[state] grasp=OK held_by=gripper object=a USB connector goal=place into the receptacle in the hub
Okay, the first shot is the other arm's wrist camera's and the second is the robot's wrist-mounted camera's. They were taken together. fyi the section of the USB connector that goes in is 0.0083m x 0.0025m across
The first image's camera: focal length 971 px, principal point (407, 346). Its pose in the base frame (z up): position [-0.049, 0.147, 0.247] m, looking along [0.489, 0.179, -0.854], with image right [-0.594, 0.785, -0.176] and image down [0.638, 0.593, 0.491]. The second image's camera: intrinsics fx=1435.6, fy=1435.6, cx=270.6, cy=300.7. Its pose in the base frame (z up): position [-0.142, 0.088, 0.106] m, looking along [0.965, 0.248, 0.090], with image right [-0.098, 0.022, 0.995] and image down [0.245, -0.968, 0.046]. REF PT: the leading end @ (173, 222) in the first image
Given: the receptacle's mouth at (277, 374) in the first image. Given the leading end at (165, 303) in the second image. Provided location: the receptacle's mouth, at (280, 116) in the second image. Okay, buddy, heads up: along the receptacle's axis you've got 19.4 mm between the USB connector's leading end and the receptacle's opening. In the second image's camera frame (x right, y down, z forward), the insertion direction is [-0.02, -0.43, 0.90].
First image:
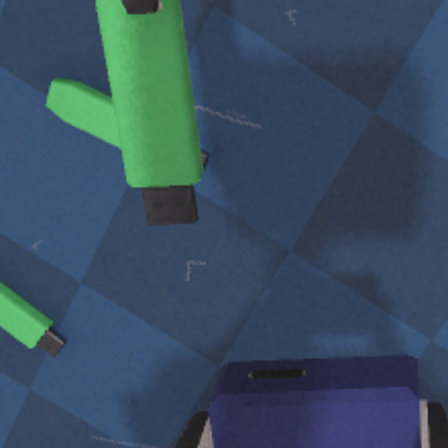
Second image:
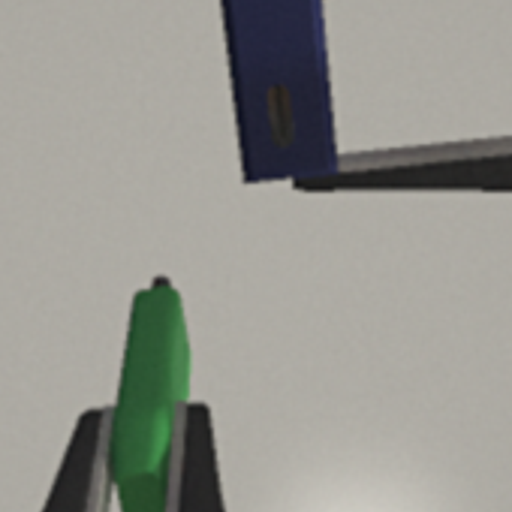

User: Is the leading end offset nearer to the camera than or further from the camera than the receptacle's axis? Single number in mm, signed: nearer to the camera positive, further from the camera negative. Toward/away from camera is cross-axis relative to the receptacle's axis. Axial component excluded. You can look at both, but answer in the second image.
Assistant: -19.3
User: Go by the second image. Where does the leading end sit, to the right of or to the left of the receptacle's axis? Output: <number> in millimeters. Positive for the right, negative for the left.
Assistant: -14.5
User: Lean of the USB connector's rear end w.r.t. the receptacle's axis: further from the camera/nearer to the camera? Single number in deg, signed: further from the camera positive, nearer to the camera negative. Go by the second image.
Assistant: 0.0
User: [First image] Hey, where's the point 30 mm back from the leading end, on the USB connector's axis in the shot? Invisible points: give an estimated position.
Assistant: (143, 30)
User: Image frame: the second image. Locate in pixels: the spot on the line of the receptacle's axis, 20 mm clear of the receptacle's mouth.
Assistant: (284, 167)
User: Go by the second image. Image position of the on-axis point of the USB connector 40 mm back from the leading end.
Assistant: (146, 469)
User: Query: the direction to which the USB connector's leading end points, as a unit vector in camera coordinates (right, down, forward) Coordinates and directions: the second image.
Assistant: [-0.02, -0.43, 0.90]
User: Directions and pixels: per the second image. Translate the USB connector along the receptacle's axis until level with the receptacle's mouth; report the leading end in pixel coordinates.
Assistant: (171, 243)
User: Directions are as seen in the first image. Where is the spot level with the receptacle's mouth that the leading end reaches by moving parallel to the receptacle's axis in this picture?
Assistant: (189, 329)
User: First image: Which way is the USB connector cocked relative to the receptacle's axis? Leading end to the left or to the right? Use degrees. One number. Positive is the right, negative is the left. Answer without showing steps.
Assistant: 0.0
